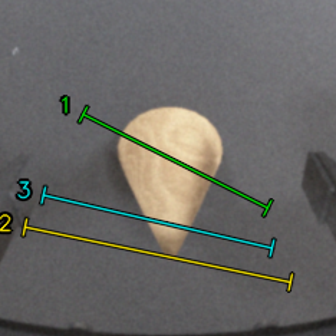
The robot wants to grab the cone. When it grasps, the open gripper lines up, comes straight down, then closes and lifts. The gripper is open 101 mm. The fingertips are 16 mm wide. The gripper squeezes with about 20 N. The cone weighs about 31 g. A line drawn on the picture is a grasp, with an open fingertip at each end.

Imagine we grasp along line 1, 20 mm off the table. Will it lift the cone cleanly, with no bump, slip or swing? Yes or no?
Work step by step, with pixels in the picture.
Open fingertips: [83, 114] and [267, 207]
Way in: clear.
The fingers overlap it by 48 mm from their tips.
Width at the pads: 37 mm
Once gripped, the pads press on it about 20° from head-on.
Weight: about 31 g
Center of mass: [170, 175], 7 mm horizontally from the middle of where it's gripped
The pads can hold that.
Answer: Yes
